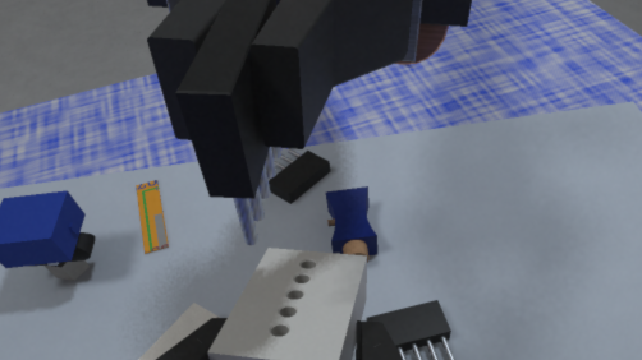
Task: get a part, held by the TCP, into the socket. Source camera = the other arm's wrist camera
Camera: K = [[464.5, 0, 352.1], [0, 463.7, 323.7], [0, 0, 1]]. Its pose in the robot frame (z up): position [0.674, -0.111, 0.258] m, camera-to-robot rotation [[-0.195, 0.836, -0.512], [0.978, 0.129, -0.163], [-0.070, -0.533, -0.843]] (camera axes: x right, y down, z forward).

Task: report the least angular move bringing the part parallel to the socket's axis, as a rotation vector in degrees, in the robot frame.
[3, -14, 1]

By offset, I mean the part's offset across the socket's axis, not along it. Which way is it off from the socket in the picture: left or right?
Left

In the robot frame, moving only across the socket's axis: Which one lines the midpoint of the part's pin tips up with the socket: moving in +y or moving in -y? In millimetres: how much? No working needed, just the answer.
5 mm +y

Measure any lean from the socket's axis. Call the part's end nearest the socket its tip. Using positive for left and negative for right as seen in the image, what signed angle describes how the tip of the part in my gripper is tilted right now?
-3°

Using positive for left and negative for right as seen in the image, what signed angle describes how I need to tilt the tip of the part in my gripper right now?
3°

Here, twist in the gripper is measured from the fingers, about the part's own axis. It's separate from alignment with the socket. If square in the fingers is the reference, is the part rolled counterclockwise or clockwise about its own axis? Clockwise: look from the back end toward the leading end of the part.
Counterclockwise

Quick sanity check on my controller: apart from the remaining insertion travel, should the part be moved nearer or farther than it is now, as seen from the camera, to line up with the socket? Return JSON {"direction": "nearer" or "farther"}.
{"direction": "nearer"}

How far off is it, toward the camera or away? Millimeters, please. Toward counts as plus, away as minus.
-2 mm

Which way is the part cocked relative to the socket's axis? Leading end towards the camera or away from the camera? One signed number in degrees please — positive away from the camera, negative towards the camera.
14

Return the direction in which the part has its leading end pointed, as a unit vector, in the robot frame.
[0.05, -0.05, -1.00]

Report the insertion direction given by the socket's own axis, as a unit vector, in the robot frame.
[0.30, 0.00, -0.96]

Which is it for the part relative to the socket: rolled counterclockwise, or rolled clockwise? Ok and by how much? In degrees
5° counterclockwise

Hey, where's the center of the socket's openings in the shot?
[295, 293]

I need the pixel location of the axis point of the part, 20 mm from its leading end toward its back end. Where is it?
[249, 120]

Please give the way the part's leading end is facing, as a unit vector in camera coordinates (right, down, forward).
[0.01, 0.57, 0.82]

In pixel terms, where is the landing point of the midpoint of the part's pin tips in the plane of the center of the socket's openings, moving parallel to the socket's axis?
[278, 292]

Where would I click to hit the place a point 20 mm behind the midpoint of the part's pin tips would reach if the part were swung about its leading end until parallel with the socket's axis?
[252, 110]
